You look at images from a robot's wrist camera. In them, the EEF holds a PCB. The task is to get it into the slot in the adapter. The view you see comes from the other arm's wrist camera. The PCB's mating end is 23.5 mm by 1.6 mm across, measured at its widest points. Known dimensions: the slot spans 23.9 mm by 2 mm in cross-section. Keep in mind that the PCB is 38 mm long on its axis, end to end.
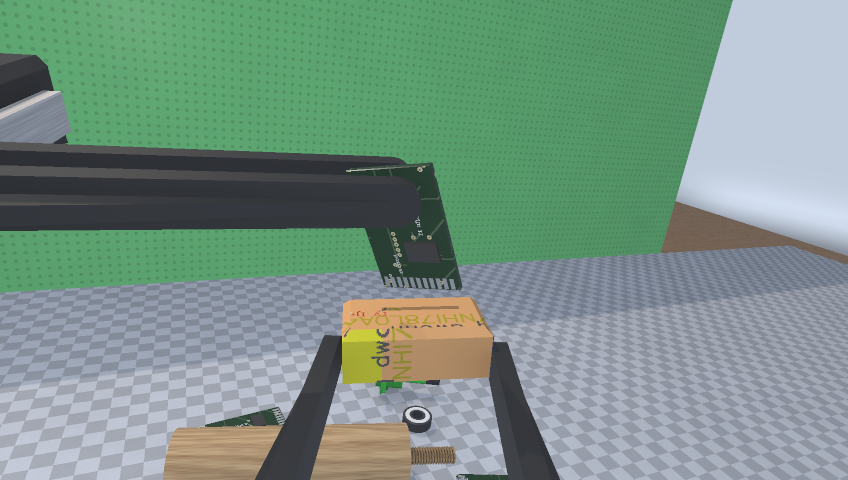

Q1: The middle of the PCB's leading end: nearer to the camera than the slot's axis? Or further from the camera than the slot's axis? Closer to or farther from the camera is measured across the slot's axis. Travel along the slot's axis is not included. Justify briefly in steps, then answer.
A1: Tip at [422, 287], slot at [420, 308]
Gap along the axis ≈ 11.1 mm
Pushed straight in, it lands at [421, 322]
Its miss has a component of 13.8 px nearer to the camera
Scale that way ≈ 1.59 px/mm
Offset = 13.8 / 1.59 = 8.7 mm
Answer: nearer
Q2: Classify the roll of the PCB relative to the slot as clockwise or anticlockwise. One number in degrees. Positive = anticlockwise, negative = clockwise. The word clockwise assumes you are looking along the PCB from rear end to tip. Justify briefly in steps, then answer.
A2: Across its tip, its midline runs from [386, 285] to [461, 289]
Matched to the slot, that would run from [382, 298] to [462, 275]
So it's rolled about 30° clockwise
Answer: -30
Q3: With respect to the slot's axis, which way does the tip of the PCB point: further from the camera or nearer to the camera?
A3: further
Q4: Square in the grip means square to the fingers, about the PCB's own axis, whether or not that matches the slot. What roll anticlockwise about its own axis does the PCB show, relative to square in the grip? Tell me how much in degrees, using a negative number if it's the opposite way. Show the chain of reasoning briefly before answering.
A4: Across its tip, its midline runs from [386, 285] to [461, 289]
Square in the fingers, that would run from [382, 298] to [462, 275]
So it's rolled about 30° clockwise
Answer: -30
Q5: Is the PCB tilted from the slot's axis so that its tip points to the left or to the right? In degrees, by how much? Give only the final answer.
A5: right, 15°
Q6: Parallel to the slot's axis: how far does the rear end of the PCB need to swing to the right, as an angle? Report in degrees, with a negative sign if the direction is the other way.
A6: 15
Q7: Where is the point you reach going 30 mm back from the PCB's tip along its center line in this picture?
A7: [395, 193]
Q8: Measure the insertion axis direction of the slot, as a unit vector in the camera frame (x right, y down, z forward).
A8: [-0.04, 0.94, 0.33]
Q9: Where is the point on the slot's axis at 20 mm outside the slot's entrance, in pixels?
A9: [423, 247]
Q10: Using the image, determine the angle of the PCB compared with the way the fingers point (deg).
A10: 72°
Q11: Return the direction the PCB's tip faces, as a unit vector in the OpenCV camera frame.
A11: [0.23, 0.83, 0.50]
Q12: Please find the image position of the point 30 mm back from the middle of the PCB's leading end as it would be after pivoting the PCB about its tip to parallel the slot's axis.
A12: [427, 183]
